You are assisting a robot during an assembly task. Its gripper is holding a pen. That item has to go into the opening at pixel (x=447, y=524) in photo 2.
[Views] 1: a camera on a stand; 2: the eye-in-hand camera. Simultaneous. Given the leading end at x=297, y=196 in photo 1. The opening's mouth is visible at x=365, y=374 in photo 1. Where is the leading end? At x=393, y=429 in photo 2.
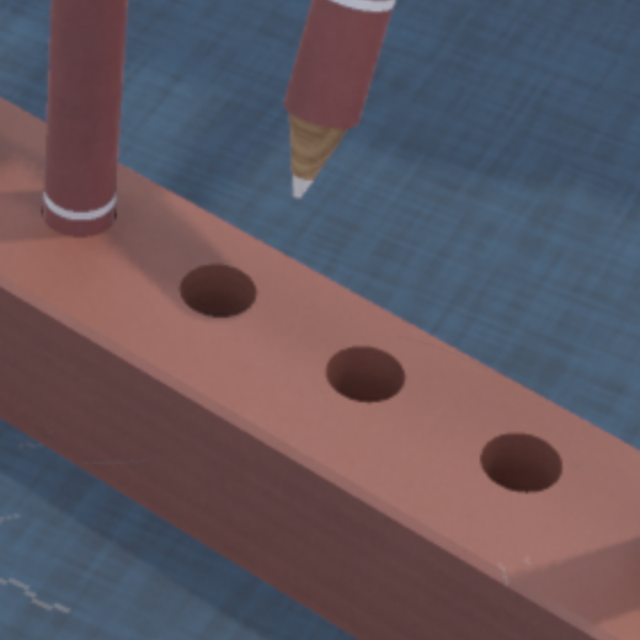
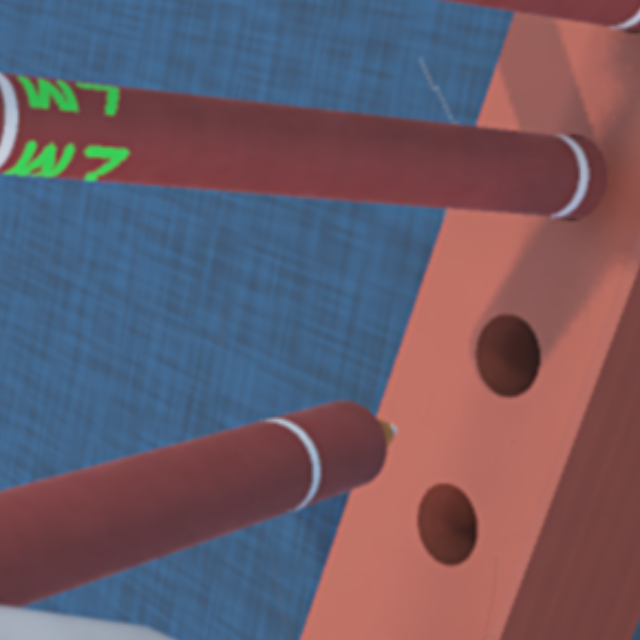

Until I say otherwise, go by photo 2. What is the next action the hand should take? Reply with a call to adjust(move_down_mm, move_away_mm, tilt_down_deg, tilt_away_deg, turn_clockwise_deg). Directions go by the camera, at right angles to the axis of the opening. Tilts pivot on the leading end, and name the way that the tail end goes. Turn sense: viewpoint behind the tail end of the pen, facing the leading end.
adjust(10.9, 10.6, -8, 19, 0)
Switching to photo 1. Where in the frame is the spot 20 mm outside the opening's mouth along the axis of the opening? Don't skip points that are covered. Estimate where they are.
x=384, y=254
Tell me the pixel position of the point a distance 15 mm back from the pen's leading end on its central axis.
x=329, y=82
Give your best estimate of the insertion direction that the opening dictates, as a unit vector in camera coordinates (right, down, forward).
[0.00, 0.68, 0.73]
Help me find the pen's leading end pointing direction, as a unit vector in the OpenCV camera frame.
[-0.20, 0.85, 0.48]
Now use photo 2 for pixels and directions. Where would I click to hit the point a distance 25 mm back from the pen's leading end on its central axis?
x=283, y=463
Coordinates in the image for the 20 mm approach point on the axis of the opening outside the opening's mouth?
x=321, y=530
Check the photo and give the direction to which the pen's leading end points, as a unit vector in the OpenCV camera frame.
[0.64, 0.00, 0.77]
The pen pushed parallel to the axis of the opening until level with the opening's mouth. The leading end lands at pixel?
x=507, y=428
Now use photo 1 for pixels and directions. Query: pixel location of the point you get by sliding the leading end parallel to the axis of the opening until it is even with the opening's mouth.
x=283, y=304
